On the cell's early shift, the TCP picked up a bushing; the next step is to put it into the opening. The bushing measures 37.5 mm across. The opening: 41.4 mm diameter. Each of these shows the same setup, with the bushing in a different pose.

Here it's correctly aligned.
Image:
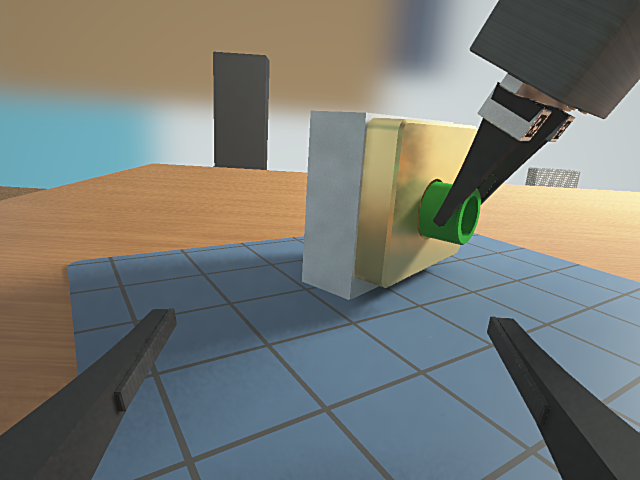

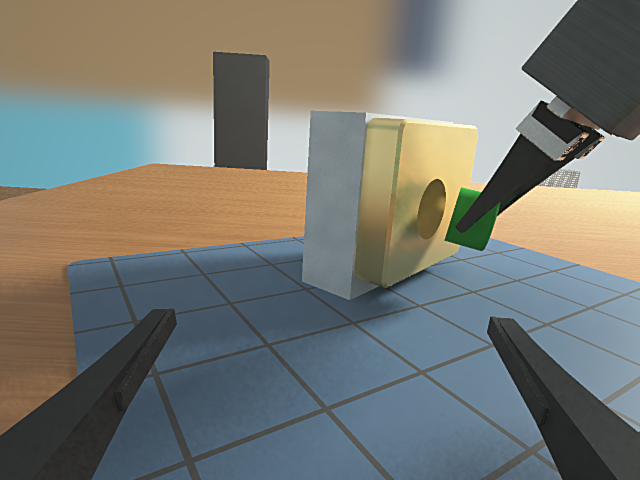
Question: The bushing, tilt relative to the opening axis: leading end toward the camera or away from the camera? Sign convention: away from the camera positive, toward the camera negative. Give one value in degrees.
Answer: -20.8
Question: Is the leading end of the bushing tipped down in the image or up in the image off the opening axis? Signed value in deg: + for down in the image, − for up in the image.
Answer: -4.0
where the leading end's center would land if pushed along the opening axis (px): [437, 211]

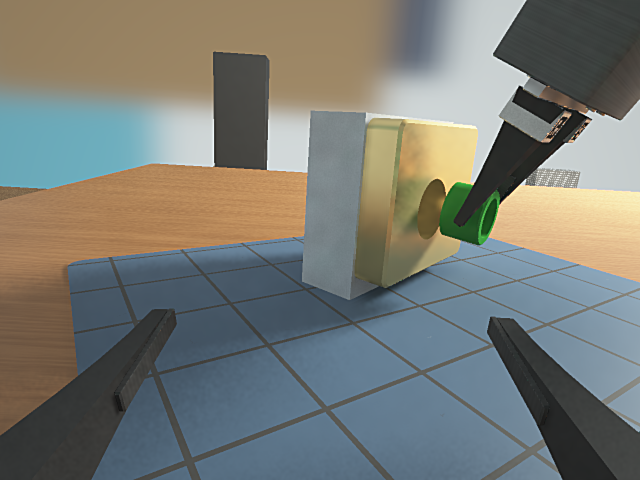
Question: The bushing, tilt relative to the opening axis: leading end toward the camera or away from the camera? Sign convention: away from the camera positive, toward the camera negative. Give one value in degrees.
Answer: -2.7
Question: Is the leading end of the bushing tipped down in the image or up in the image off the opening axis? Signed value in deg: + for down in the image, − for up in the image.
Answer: -3.8
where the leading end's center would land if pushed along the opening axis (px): [440, 206]

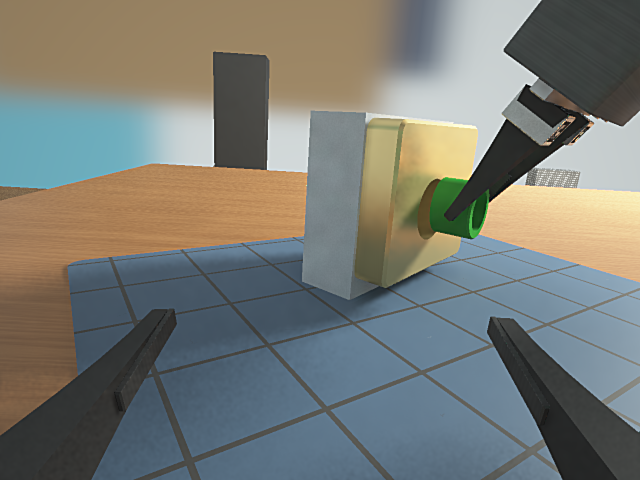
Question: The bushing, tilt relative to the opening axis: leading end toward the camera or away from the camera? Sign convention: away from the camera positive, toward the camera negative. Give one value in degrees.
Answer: -1.9
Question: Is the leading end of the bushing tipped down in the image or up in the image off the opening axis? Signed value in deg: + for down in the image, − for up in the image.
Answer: +0.3
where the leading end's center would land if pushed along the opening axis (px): [437, 203]

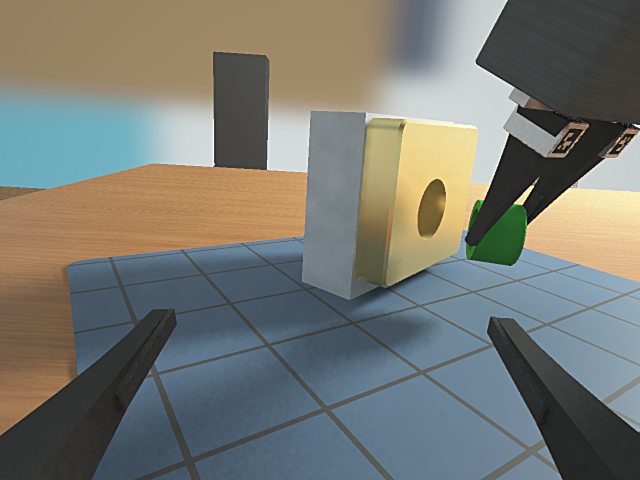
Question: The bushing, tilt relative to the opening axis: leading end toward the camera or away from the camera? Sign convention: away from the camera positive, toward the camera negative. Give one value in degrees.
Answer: -27.9
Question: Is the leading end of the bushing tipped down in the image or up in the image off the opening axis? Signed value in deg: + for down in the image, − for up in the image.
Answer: +3.9
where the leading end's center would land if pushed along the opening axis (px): [426, 219]

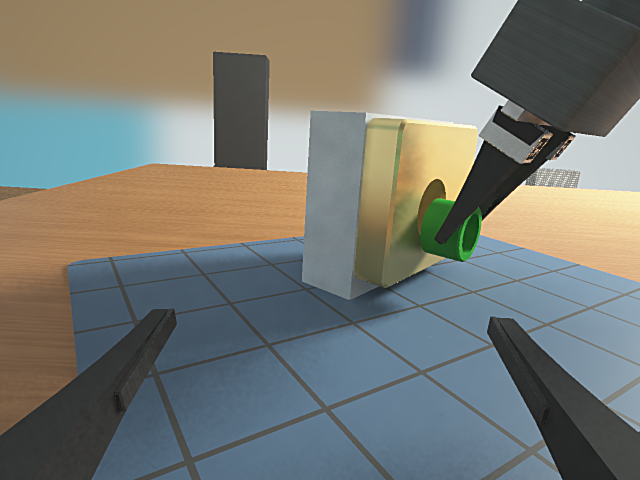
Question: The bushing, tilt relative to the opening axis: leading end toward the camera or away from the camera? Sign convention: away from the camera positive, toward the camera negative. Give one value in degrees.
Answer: 0.0
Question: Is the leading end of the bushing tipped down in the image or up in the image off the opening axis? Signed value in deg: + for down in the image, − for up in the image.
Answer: 0.0
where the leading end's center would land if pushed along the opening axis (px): [429, 225]

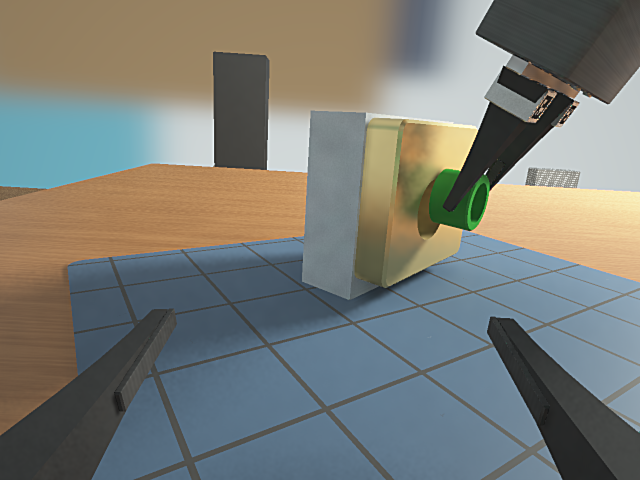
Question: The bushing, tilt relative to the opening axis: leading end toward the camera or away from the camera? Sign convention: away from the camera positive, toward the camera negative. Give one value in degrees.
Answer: -1.0
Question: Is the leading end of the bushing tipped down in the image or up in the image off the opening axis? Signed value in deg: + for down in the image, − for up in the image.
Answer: -2.0
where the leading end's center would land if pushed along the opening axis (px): [440, 195]

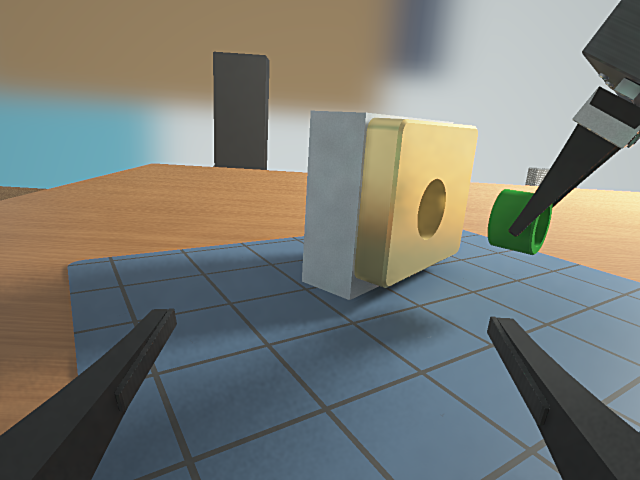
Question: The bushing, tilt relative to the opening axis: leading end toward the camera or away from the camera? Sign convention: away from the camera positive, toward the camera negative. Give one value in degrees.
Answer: +2.4
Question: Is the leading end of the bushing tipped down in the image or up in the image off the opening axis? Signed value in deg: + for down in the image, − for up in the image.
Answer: -0.5
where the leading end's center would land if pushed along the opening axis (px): [443, 207]
